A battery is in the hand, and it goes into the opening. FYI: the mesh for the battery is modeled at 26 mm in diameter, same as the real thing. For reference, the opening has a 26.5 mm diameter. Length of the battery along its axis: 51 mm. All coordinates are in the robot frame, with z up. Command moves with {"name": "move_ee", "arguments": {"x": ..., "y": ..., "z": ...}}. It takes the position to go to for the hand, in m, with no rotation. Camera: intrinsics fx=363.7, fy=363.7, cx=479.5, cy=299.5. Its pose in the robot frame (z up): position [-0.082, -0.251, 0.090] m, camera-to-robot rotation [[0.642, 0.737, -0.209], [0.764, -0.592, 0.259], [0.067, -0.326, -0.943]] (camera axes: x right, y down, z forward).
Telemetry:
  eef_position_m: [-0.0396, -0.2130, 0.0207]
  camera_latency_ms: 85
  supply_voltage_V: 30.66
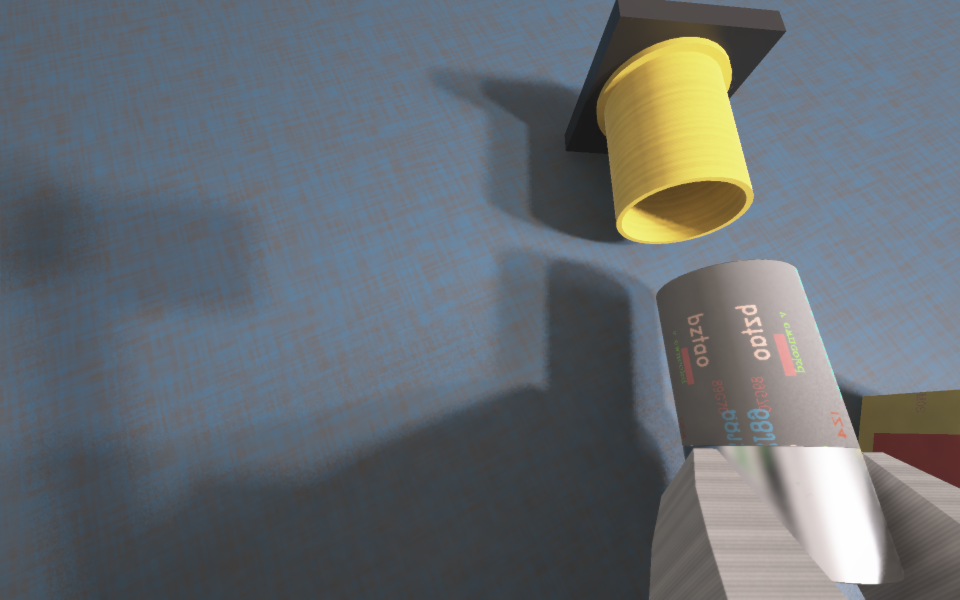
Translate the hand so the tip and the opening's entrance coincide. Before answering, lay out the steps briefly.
Now at [-0.0396, -0.2130, 0.0207]
Move by [-0.0175, 0.0095, -0.0027]
x: -0.0396 - 0.0175 = -0.0571
y: -0.2130 + 0.0095 = -0.2035
z: 0.0207 - 0.0027 = 0.0180
Answer: {"name": "move_ee", "arguments": {"x": -0.0571, "y": -0.2035, "z": 0.0180}}
